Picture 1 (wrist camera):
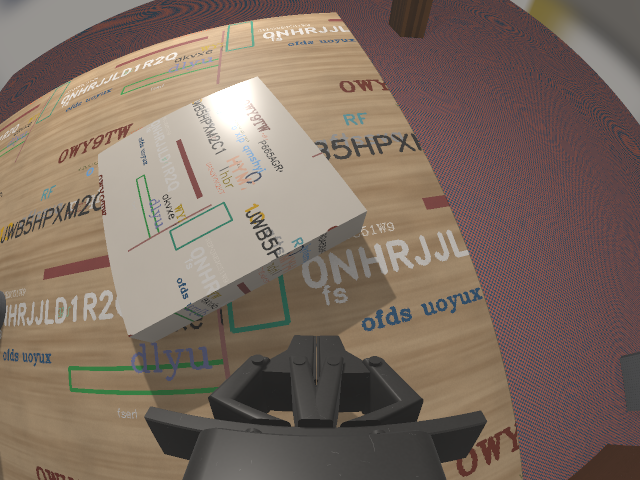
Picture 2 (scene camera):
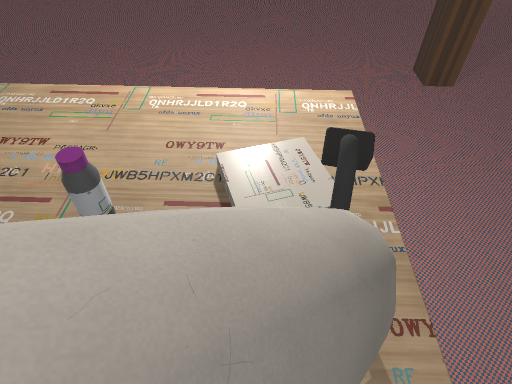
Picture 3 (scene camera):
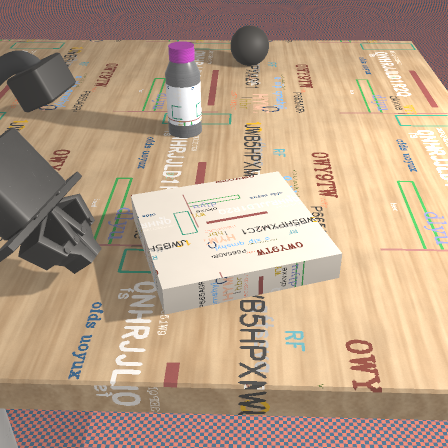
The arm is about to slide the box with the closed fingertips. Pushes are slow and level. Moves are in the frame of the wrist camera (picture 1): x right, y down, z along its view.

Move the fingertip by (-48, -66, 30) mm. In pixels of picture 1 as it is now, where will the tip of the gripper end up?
(228, 211)

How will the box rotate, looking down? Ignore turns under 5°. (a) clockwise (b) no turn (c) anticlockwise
b

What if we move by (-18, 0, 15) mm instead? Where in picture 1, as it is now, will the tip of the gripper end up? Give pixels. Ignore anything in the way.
(279, 343)

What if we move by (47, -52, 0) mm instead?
(425, 236)
